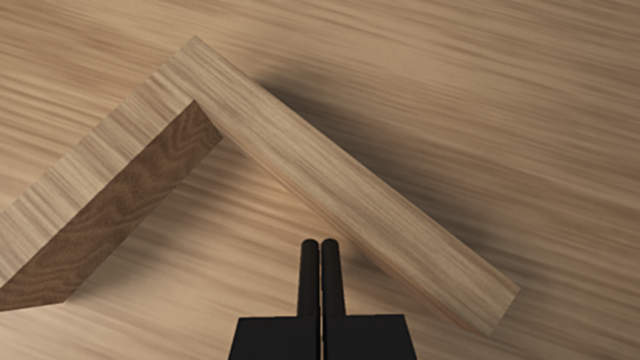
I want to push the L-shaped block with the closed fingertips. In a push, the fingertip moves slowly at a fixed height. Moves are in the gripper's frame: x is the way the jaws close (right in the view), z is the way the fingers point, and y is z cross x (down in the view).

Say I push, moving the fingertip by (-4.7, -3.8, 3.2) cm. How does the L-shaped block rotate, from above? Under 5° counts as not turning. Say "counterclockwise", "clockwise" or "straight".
straight

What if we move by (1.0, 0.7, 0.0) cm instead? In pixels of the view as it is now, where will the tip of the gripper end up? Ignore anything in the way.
(354, 276)

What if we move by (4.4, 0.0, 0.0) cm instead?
(476, 255)
